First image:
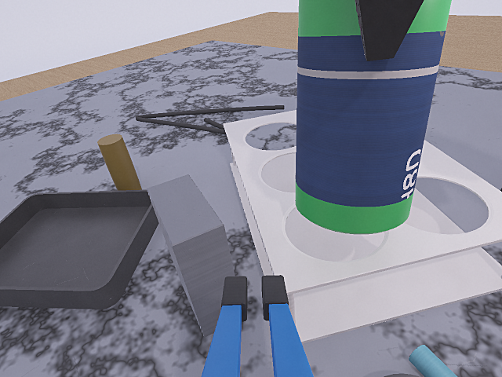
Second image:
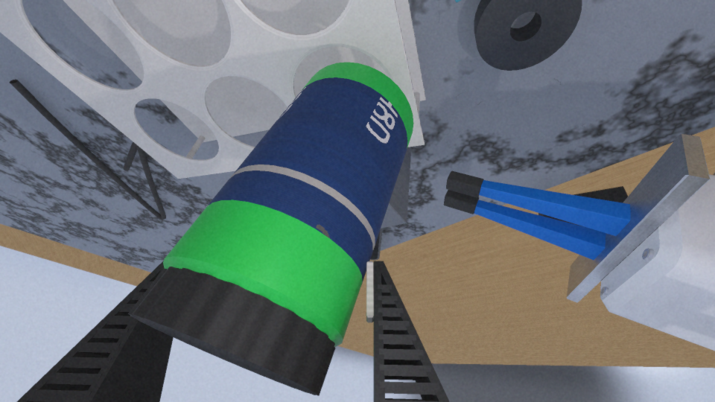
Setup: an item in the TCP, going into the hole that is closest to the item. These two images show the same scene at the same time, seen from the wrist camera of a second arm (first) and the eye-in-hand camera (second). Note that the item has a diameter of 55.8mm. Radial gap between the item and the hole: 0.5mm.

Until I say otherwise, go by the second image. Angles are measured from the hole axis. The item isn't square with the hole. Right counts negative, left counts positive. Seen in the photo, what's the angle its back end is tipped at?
10°
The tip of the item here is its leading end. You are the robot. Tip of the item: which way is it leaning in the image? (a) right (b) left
a
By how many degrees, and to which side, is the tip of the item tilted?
10° to the right
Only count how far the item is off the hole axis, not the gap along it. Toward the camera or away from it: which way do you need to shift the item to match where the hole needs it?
Away
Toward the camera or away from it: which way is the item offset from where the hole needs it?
Toward
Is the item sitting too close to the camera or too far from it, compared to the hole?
Too close
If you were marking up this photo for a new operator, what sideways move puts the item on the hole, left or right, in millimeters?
Left, 10.0 mm
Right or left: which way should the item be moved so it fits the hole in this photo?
left
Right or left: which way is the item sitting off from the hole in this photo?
right
